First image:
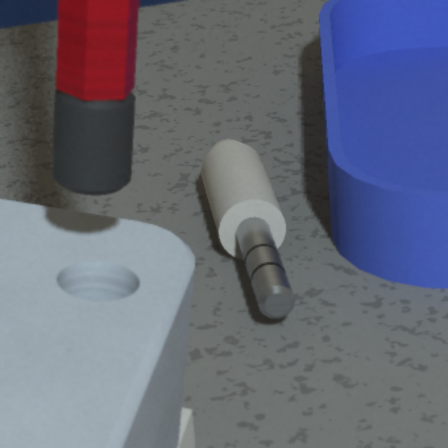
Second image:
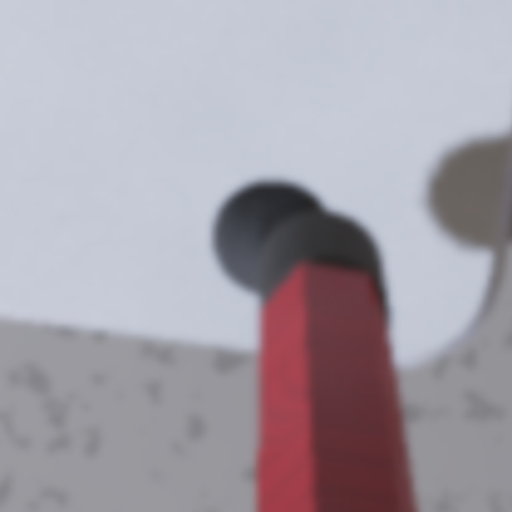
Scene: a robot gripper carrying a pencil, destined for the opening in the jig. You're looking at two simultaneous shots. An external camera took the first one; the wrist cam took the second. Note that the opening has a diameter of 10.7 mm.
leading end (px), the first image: (91, 183)
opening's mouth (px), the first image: (98, 280)
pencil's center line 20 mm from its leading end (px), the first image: (97, 34)
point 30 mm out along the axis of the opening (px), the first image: (111, 66)
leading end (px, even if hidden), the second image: (320, 265)
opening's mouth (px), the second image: (273, 238)
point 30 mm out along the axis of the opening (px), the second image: (253, 375)
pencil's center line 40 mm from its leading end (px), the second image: (335, 474)
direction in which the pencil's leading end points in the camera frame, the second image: [-0.04, -0.22, 0.98]
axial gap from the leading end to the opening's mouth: 11.9 mm
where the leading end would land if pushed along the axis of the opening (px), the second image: (324, 217)
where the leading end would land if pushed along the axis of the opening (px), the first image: (87, 263)
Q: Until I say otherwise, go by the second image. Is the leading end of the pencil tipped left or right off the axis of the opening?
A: left
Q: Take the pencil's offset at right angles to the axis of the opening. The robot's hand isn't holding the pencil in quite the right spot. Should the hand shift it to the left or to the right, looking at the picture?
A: It should shift it to the left.
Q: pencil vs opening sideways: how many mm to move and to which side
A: 4.1 mm, left
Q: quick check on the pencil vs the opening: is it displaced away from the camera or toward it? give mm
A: toward the camera, 2.4 mm
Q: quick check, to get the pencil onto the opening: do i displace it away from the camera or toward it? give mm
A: away from the camera, 2.4 mm
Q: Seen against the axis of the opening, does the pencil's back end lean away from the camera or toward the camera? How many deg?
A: toward, 1°
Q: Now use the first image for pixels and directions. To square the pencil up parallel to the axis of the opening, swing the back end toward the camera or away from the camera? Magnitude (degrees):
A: toward, 3°
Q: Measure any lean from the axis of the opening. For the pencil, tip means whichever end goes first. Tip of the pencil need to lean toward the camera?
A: No
